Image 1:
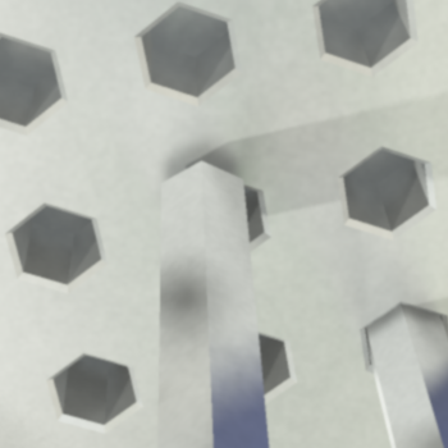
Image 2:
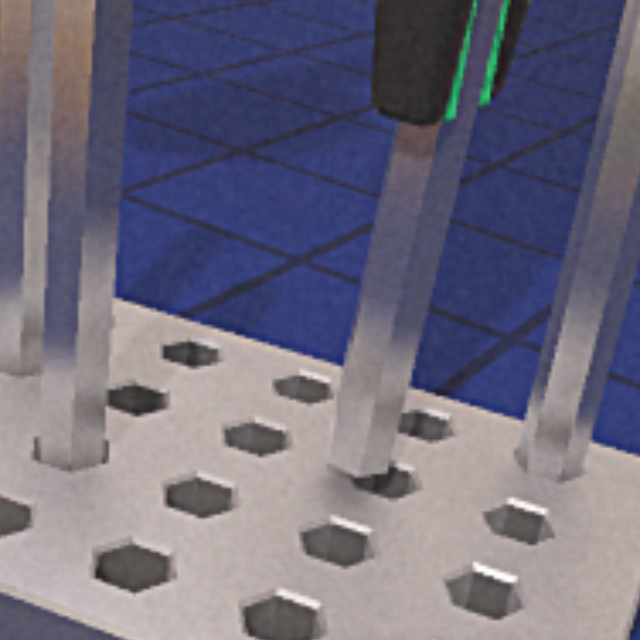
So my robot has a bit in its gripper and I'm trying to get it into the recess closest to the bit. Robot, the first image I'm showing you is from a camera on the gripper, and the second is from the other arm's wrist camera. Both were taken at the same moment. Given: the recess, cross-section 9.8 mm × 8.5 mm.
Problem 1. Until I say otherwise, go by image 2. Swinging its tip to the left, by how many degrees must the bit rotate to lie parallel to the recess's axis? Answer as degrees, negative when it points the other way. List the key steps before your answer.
Tip at (355,461)
30 mm back along its center line: (402,260)
If it were straight, that would be at (391,256)
The difference has a component of 11.3 px to the right
At about 8.13 px/mm, that's 11.3 / 8.13 = 1.4 mm
Its back end leans asin(1.4 / 30) = 3° that way, so its tip points to the left
Answer: -3
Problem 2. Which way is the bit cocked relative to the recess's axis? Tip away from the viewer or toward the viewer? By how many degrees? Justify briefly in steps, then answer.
If it were straight, the bit would be seen about 59° from end-on
It's seen about 58° from end-on
Its back end leans 59 - 58 = 1° toward the viewer, so its tip points away from the viewer
Answer: Away, 1°
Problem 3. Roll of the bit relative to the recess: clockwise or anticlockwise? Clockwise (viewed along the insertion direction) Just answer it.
Clockwise
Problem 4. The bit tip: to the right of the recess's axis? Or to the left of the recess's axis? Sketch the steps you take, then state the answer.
Tip at (355,461), recess at (384,477)
Gap along the axis ≈ 1.8 mm
Pushed straight in, it lands at (354,472)
Its miss has a component of 31.1 px to the left
Scale that way ≈ 7.43 px/mm
Offset = 31.1 / 7.43 = 4.2 mm
Answer: Left
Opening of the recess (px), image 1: (221,221)
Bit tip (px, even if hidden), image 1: (203,198)
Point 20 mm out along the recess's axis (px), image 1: (229,331)
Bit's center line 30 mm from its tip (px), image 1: (211,392)
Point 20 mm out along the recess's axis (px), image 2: (409,345)
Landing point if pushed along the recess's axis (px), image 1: (202,190)
